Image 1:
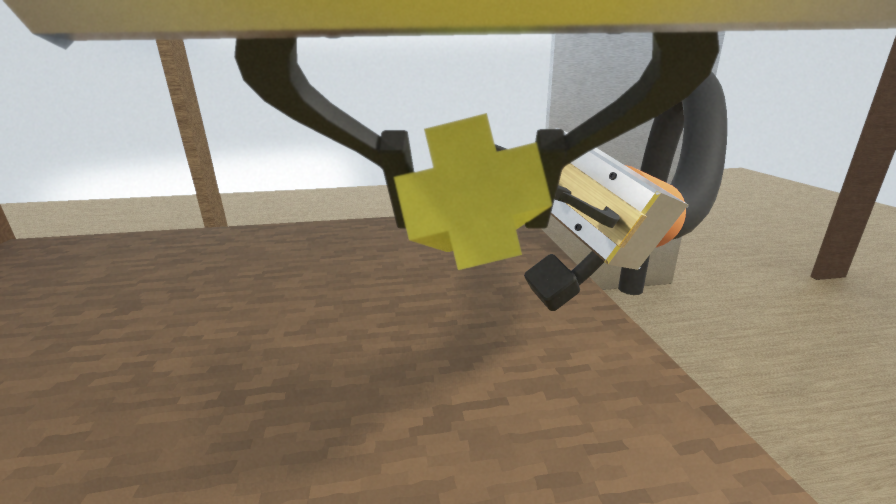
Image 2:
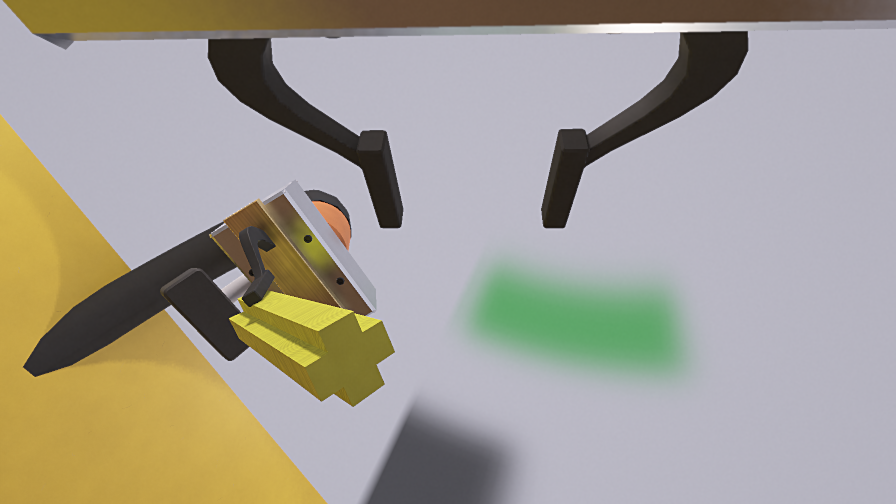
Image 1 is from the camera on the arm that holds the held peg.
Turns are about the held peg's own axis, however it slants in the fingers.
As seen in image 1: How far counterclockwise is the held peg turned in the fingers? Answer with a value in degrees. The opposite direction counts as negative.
14
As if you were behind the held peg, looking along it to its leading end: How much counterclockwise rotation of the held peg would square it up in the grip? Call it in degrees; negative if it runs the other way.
-14
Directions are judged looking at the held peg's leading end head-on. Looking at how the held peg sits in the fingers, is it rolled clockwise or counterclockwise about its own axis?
clockwise
